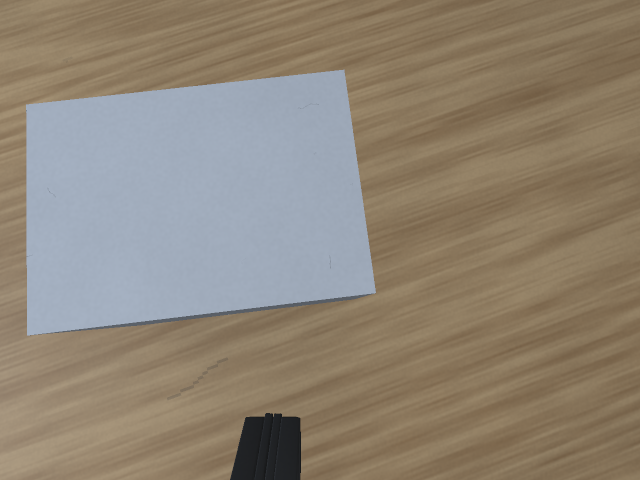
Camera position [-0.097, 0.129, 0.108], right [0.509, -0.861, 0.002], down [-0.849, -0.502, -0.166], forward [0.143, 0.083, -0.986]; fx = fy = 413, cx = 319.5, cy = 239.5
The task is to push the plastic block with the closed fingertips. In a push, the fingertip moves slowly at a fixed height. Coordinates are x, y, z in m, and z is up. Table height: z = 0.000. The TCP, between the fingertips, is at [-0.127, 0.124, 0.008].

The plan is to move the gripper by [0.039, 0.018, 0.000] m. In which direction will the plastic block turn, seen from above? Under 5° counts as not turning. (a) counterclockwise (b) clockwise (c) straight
a

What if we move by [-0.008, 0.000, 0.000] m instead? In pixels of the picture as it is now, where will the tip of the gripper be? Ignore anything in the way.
[256, 466]
